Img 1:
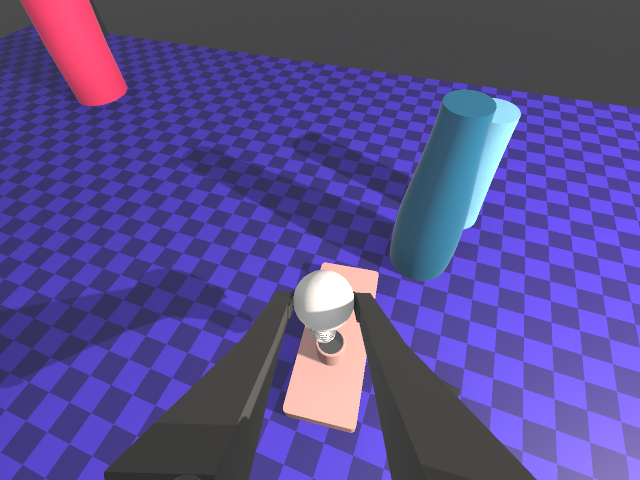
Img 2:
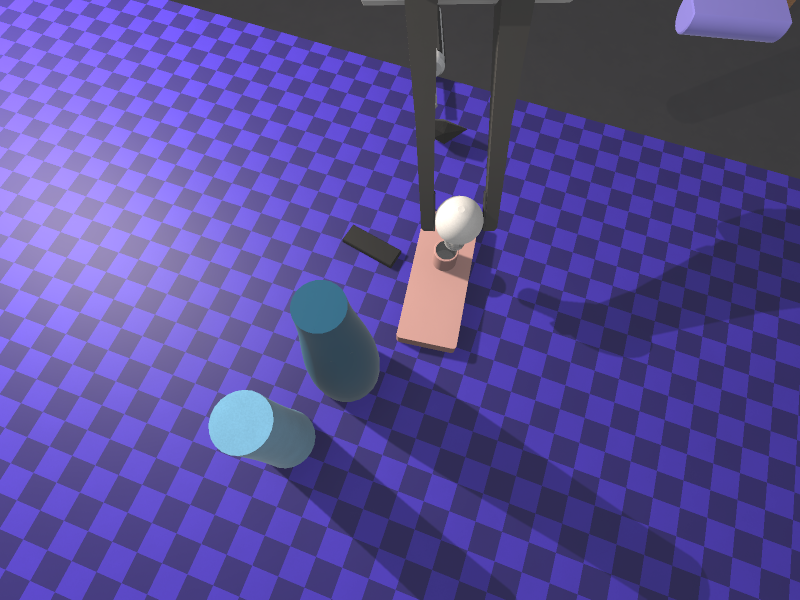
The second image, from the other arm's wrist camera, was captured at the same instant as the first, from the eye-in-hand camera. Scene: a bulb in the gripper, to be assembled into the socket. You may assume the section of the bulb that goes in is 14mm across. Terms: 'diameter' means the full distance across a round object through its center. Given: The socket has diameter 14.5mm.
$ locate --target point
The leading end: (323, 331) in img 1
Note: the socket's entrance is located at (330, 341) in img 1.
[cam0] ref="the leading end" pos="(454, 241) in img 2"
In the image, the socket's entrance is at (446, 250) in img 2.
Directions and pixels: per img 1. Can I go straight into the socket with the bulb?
No. Tilt the bulb's upper end 2 degrees left and 4 degrees toward the camera, pivoting on its leading end. Shift the bulb 4 mm right. Then slide it straight in.
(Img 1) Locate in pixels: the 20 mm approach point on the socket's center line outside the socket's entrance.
(330, 326)
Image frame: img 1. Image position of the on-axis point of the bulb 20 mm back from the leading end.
(323, 312)
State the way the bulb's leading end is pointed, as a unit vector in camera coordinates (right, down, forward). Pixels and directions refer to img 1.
[0.00, 0.68, 0.74]
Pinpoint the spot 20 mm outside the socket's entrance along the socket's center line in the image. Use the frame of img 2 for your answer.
(449, 235)
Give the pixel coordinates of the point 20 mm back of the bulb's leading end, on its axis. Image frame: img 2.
(457, 228)
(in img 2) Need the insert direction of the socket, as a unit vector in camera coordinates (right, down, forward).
[-0.01, 0.36, 0.93]
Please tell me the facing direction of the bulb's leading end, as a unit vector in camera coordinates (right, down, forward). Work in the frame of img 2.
[0.02, 0.28, 0.96]
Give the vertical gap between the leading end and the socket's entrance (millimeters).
13
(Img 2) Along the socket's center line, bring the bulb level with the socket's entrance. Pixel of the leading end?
(452, 250)
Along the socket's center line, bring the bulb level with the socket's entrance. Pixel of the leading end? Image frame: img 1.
(323, 340)
